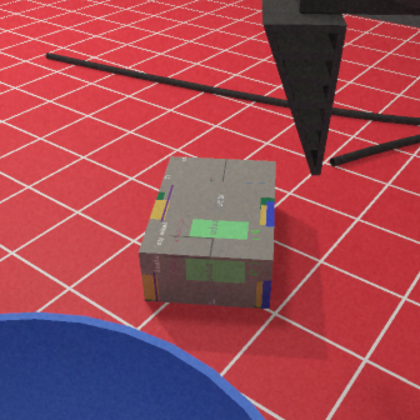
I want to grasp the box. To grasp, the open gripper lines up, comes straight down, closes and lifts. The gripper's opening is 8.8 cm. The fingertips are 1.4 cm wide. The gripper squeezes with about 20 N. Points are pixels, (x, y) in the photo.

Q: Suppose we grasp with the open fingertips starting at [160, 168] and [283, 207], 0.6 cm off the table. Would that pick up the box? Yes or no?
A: No
